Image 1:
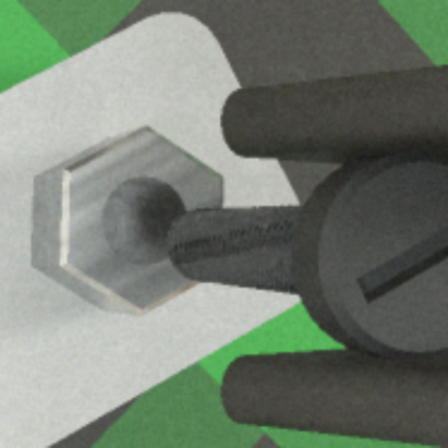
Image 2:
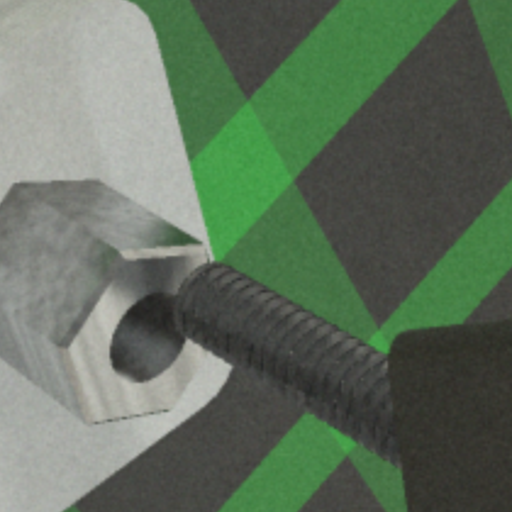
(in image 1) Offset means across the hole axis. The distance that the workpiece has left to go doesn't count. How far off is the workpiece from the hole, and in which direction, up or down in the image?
2 mm down
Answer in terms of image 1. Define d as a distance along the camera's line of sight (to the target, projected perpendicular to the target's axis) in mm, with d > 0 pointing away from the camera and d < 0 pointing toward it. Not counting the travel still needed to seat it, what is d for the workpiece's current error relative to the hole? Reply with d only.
3
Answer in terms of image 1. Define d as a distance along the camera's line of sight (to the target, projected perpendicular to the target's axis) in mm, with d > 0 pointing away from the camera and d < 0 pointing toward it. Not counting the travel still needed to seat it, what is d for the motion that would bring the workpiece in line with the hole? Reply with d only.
-3
